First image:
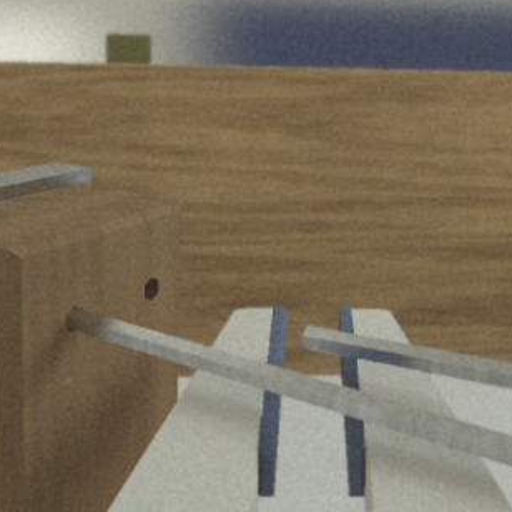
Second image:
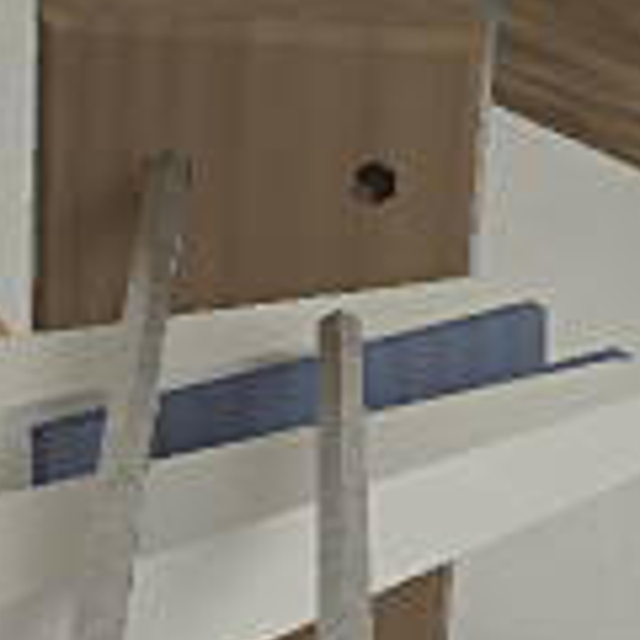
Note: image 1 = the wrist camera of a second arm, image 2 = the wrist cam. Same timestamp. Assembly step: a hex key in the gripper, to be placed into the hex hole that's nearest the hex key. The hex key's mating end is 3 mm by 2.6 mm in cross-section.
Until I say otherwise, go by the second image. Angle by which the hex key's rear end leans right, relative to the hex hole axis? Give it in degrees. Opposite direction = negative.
0
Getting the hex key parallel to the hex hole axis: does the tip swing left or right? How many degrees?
0 degrees
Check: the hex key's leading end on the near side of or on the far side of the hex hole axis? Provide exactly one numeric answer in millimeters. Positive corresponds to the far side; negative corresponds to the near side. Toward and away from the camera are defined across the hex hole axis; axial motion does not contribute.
-0.4
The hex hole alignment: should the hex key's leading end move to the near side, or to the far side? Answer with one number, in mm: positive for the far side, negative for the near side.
0.4
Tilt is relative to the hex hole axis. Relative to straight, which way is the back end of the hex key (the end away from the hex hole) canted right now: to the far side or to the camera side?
Camera side
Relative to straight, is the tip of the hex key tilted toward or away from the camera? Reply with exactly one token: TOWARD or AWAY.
AWAY
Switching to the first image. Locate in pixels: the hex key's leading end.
(307, 337)
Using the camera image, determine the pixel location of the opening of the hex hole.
(151, 289)
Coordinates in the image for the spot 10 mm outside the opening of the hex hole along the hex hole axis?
(209, 304)
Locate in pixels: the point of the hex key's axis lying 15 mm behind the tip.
(421, 359)
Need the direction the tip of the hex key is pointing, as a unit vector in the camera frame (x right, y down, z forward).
[-0.85, -0.04, 0.52]
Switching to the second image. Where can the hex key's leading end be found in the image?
(339, 330)
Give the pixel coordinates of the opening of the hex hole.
(374, 183)
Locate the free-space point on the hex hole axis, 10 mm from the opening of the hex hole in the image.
(376, 235)
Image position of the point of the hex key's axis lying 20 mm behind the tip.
(341, 449)
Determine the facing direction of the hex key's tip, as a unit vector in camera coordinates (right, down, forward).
[-0.01, -0.33, 0.94]
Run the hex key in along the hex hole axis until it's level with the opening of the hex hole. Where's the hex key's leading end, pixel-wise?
(339, 179)
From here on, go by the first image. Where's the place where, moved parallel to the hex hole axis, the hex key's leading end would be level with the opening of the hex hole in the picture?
(139, 292)
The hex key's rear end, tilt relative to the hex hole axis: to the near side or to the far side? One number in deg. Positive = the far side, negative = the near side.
-1
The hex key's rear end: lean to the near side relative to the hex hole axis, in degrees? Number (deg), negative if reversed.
1
